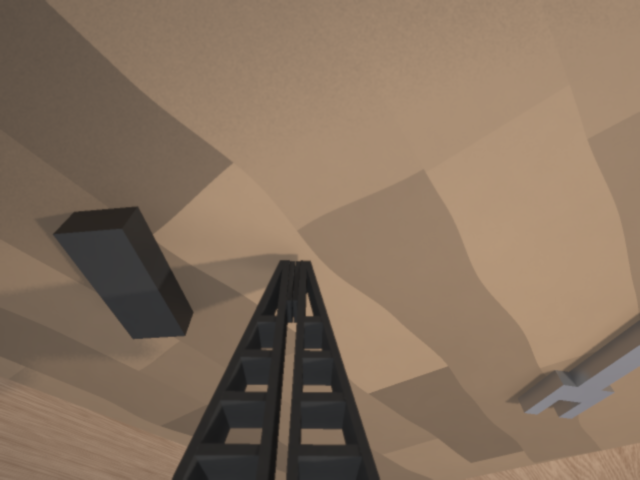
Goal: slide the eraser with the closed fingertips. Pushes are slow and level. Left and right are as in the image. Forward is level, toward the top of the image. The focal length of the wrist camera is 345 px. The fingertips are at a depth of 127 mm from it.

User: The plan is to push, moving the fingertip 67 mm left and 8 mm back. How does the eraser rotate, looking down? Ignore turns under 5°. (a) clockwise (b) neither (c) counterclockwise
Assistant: a
